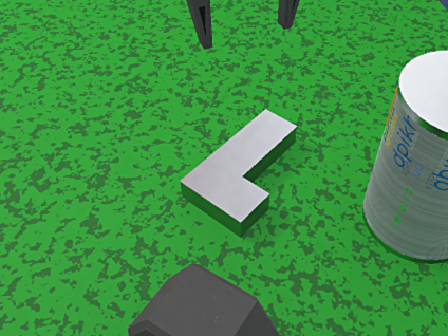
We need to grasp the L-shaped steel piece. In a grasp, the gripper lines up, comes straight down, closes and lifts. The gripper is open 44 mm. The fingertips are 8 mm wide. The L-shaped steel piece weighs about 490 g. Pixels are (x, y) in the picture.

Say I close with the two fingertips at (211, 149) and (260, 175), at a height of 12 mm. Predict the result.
It's held firmly, and lifts cleanly.
